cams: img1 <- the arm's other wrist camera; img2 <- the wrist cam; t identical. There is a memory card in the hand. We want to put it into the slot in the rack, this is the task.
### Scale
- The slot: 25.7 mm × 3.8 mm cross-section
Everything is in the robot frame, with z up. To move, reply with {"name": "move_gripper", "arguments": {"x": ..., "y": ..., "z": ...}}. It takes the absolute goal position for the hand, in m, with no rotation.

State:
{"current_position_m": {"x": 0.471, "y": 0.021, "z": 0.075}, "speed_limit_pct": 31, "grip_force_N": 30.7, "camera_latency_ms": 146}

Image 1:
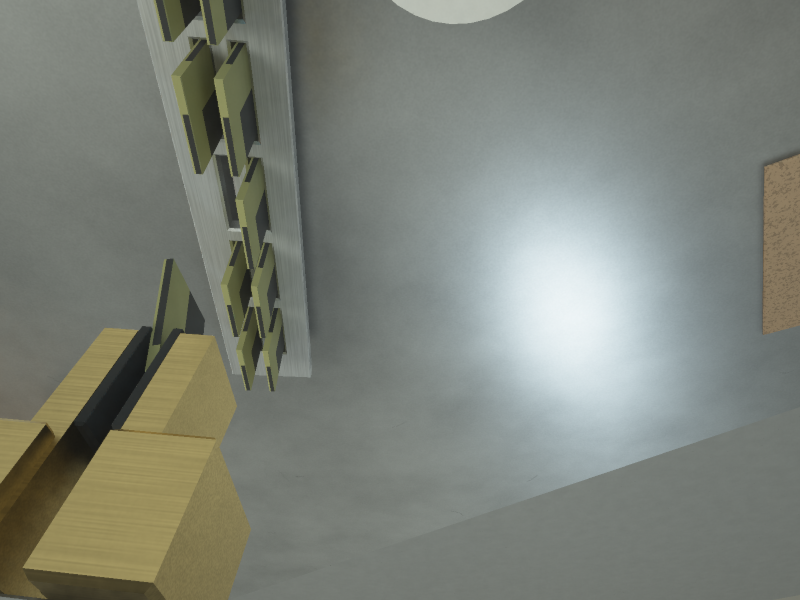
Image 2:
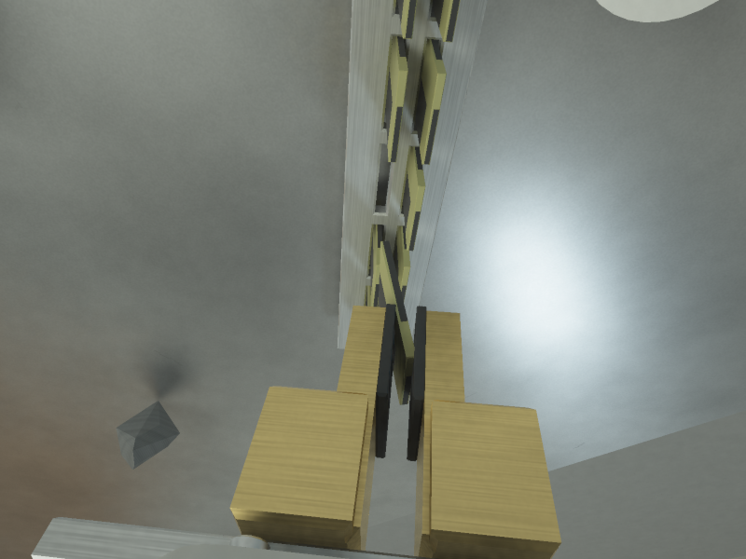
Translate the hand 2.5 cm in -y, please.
{"name": "move_gripper", "arguments": {"x": 0.471, "y": -0.004, "z": 0.075}}
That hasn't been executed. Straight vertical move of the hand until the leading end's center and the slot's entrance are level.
{"name": "move_gripper", "arguments": {"x": 0.471, "y": 0.021, "z": 0.034}}
